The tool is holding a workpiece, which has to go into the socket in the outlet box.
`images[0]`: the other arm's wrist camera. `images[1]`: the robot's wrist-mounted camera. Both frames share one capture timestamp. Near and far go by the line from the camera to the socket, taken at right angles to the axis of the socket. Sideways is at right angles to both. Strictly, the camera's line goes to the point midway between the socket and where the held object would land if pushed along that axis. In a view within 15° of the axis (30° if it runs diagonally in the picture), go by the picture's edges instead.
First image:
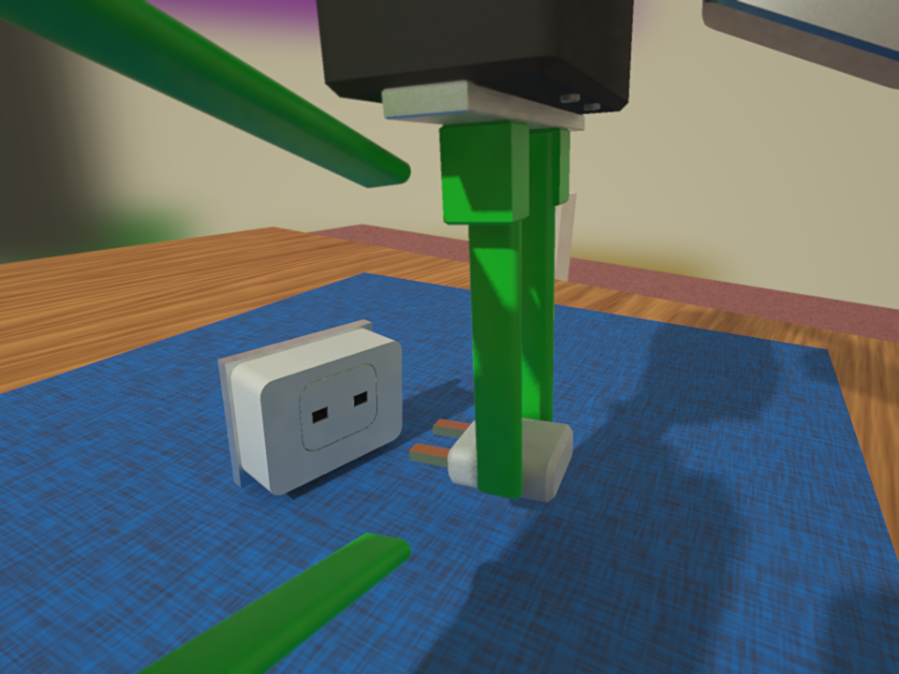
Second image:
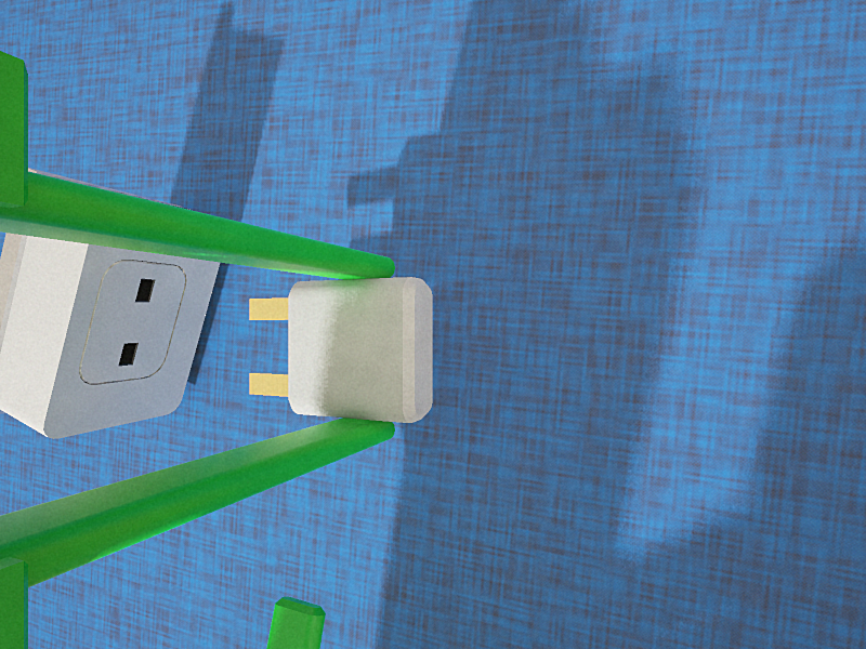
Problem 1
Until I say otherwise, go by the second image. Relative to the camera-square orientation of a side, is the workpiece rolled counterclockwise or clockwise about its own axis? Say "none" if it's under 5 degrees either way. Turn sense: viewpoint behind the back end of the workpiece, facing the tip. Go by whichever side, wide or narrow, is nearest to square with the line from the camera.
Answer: none

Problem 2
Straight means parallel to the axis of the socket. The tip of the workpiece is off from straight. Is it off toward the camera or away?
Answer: away

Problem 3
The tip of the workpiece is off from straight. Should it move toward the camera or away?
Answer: toward

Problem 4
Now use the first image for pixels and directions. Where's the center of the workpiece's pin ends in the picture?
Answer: (424, 438)

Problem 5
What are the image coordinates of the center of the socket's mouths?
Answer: (341, 406)

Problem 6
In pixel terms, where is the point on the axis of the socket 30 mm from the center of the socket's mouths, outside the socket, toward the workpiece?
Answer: (385, 431)

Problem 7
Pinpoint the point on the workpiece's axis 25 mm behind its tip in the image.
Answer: (482, 448)

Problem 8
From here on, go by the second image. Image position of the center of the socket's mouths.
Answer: (136, 322)

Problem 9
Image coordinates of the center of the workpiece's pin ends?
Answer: (252, 346)

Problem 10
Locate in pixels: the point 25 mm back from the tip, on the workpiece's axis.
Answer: (322, 347)

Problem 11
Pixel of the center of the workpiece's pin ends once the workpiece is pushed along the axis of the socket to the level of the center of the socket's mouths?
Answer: (144, 298)

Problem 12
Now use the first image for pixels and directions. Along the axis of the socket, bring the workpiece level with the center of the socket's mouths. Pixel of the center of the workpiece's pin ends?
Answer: (356, 401)

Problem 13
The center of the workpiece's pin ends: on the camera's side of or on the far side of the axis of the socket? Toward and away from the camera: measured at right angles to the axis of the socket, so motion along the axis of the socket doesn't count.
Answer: far side

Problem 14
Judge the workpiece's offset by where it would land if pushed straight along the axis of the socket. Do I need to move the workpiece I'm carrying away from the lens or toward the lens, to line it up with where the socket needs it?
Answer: I need to move it toward the lens.
